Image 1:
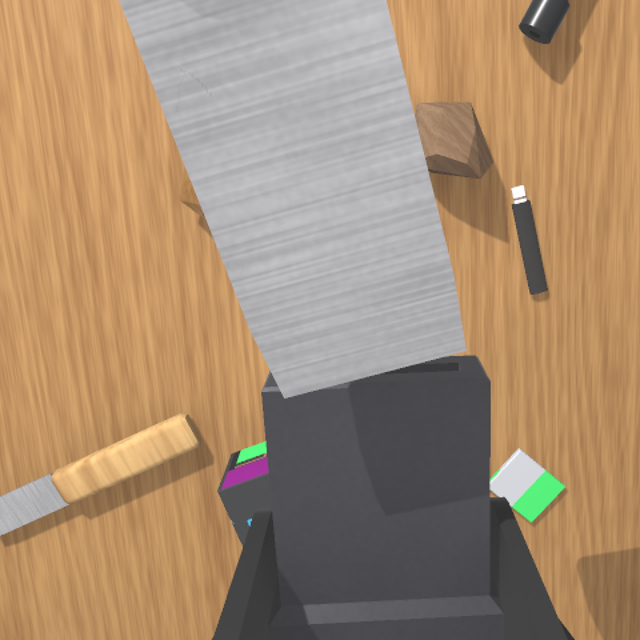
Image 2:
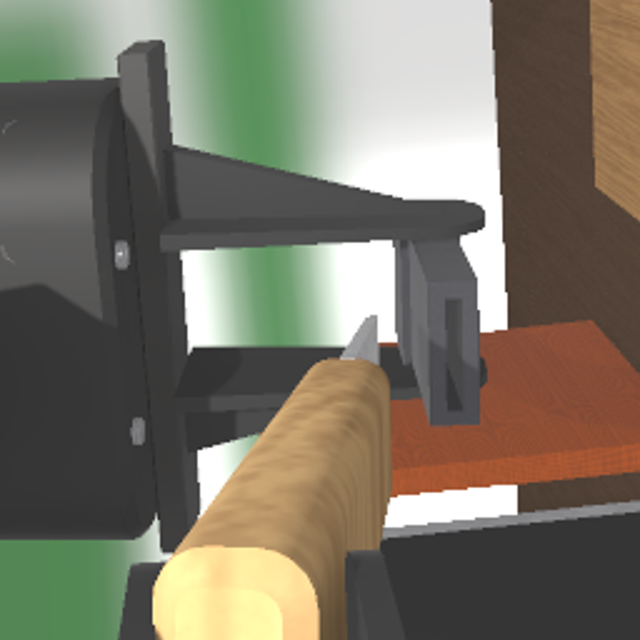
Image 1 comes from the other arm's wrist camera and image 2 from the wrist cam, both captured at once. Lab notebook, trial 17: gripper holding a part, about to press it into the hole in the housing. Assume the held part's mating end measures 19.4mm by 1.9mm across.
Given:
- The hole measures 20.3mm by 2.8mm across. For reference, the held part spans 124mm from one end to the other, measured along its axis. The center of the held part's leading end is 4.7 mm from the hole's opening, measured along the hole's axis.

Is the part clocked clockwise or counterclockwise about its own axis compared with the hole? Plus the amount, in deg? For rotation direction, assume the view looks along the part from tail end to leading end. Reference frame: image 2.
1 deg clockwise
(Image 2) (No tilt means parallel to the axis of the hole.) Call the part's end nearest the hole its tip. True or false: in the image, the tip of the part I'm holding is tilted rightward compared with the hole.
True
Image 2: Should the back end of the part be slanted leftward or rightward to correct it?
It should be slanted rightward.
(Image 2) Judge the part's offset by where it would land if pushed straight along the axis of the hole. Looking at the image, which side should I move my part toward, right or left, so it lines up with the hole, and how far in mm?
Right, 13.1 mm
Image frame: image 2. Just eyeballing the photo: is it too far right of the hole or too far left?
It's too far left.
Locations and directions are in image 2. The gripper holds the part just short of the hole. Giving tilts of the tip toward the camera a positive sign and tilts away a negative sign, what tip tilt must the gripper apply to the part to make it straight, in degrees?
+15°
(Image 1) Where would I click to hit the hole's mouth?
(375, 370)
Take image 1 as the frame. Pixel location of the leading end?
(374, 372)
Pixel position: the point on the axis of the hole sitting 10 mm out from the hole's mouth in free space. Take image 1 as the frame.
(372, 289)
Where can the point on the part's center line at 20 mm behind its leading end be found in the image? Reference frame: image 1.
(311, 174)
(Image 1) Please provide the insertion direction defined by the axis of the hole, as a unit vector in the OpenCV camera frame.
[0.04, 0.97, 0.25]
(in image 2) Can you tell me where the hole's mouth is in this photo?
(454, 355)
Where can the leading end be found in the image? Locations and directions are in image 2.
(376, 369)
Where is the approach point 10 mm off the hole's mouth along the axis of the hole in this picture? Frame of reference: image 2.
(463, 379)
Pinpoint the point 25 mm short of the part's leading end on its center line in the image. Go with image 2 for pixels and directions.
(363, 400)
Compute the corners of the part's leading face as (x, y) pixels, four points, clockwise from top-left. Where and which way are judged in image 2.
(372, 314), (377, 314), (380, 425), (374, 425)
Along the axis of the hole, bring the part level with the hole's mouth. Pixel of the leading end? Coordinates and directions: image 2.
(373, 358)
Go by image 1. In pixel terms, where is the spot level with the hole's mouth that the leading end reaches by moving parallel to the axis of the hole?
(376, 417)
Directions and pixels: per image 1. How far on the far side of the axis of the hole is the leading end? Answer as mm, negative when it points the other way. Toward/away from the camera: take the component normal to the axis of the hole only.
-13.5
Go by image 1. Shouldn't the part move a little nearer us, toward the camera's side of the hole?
No
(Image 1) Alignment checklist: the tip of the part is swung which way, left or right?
right
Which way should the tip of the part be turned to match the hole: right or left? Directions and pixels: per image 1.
Left
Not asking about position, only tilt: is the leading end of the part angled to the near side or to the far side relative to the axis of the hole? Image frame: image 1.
Far side
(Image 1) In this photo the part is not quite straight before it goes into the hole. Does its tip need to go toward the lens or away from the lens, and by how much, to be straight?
Toward the lens, 9°
